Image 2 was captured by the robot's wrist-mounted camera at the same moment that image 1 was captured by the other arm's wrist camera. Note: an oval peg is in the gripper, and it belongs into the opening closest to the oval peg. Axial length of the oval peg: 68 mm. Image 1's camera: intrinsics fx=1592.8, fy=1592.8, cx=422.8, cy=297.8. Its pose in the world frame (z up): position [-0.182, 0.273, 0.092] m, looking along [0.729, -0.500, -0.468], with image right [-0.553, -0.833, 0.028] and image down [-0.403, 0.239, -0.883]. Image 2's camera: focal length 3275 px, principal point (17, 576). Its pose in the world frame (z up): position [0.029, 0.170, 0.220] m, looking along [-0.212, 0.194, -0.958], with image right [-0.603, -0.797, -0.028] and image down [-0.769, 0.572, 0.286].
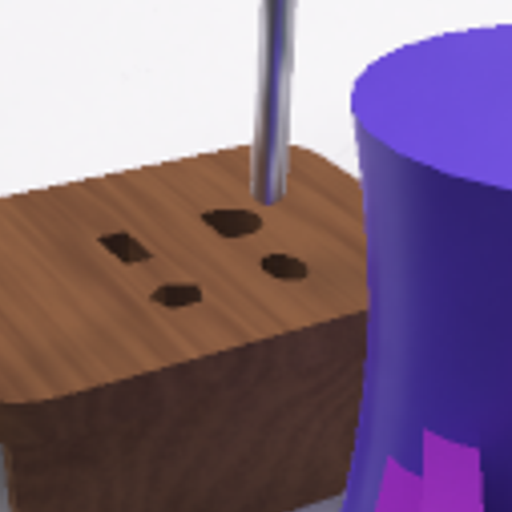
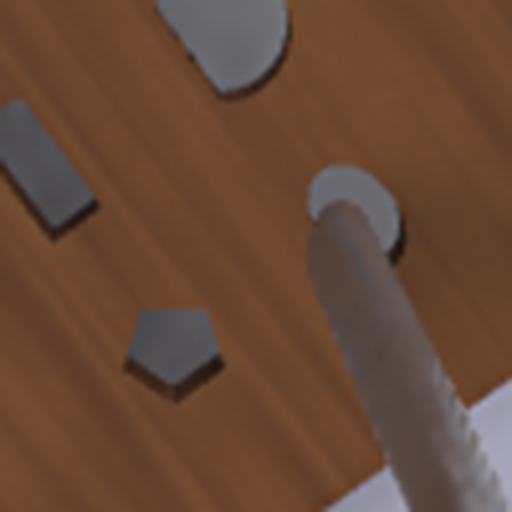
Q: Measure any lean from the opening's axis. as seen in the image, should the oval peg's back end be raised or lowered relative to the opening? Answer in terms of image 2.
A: it should be raised.
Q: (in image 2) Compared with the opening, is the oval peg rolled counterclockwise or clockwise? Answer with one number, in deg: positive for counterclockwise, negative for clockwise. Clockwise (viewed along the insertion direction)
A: -34.9
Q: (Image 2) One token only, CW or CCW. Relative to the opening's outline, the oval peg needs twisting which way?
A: CCW
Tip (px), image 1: (268, 191)
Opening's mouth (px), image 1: (284, 267)
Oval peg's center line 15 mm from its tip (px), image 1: (273, 89)
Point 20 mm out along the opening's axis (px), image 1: (282, 127)
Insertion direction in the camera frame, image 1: [-0.03, 0.88, 0.47]
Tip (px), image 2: (339, 253)
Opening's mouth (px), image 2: (357, 219)
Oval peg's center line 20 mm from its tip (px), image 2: (387, 355)
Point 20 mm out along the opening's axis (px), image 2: (380, 277)
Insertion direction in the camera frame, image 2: [0.03, -0.29, 0.96]
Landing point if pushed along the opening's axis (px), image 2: (329, 222)
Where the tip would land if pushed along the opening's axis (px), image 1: (269, 267)
